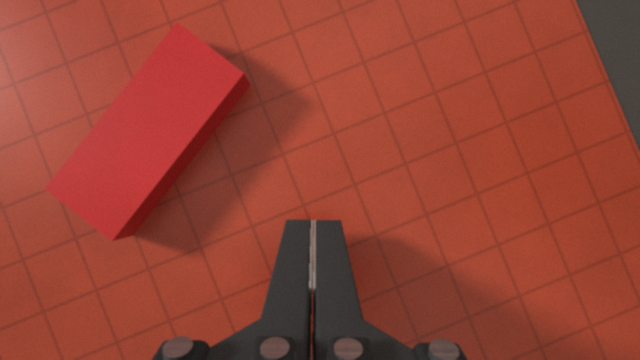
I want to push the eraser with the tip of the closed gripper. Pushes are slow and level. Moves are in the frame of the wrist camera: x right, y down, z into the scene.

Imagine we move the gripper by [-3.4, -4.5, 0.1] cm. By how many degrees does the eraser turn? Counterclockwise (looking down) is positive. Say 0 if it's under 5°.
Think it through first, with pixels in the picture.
The push goes from [313, 254] to [191, 96].
In the picture, it goes mostly up.
The center of mass is at [153, 133].
The push's line passes right of the center of mass.
Pushing up, right of the center of mass, turns it counterclockwise.
Answer: 33

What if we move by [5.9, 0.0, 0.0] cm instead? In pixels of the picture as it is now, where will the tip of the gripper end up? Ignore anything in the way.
[520, 254]

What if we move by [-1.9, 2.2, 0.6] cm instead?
[249, 326]

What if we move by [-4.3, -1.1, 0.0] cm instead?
[159, 214]
